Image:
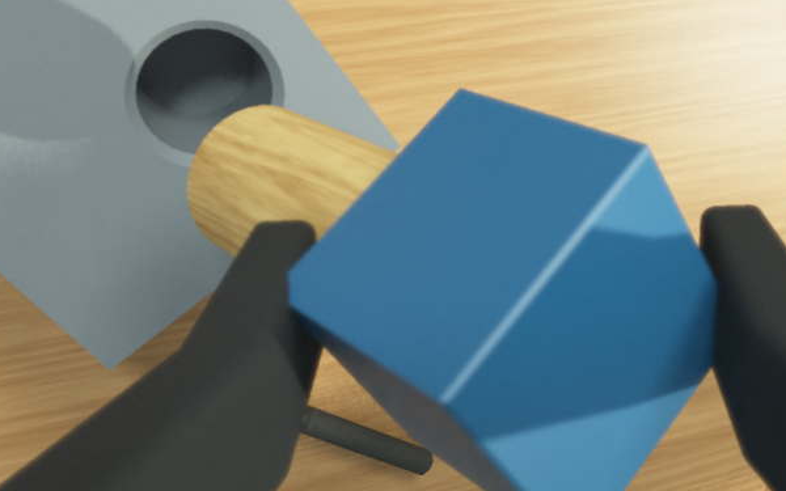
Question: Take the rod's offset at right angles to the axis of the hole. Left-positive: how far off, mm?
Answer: -3.3 mm
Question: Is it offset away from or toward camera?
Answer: Away
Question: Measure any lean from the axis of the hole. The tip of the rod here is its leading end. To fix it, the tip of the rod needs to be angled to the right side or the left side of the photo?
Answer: It needs to be angled to the right side.
